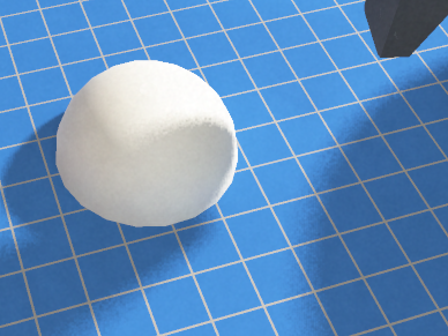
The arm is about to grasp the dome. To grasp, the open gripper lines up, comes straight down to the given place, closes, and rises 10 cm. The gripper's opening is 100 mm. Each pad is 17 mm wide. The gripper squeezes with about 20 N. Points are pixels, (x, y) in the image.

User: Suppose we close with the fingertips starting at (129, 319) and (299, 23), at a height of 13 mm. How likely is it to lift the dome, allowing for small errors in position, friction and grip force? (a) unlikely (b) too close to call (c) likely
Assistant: a
